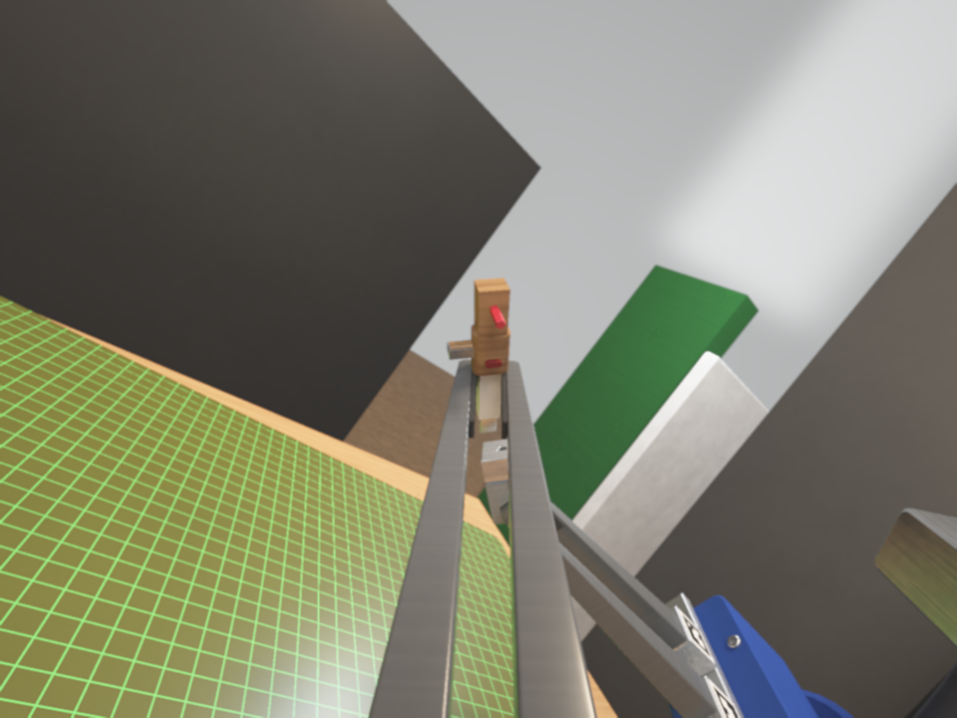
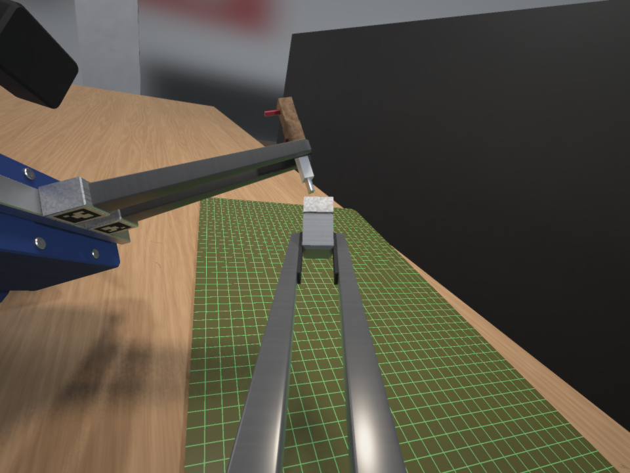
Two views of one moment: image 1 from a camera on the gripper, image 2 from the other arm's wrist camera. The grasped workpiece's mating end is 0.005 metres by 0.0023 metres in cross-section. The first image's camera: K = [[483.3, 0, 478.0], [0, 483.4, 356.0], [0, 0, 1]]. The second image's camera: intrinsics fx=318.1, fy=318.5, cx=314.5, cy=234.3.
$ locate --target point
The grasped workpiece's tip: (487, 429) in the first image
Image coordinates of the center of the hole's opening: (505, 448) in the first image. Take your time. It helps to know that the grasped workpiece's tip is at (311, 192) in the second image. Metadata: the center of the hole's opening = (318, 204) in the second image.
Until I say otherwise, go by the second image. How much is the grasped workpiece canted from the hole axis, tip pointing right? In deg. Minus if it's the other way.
17.8
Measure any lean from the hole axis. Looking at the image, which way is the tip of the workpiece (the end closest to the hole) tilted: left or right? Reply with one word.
right
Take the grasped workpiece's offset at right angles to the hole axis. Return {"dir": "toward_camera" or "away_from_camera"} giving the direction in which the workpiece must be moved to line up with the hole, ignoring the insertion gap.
{"dir": "toward_camera"}
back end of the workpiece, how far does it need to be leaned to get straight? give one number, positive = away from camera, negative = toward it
+11.8°
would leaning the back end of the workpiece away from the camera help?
yes
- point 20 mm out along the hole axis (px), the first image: (495, 389)
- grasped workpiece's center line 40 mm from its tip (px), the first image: (490, 316)
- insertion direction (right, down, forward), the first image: [0.18, 0.94, 0.28]
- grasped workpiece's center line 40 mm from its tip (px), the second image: (288, 118)
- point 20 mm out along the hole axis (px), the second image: (318, 167)
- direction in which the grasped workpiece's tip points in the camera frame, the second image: [0.29, 0.94, -0.17]
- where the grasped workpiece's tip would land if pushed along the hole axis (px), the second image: (311, 208)
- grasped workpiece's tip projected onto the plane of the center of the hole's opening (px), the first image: (492, 454)
